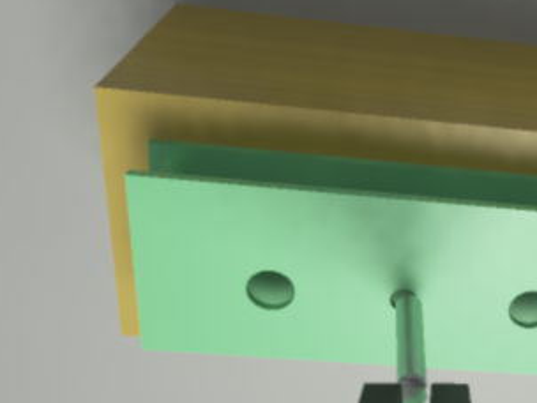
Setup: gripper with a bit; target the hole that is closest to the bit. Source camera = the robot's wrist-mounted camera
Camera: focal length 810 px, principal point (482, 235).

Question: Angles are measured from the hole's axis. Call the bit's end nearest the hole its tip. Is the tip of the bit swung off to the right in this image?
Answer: No.
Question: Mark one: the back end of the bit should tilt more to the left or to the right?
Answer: left
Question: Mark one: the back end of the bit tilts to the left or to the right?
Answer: right
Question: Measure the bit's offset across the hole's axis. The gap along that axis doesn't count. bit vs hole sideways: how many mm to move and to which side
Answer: 1.2 mm, left
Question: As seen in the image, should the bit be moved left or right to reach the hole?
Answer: Left
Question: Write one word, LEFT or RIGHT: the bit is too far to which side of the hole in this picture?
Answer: RIGHT
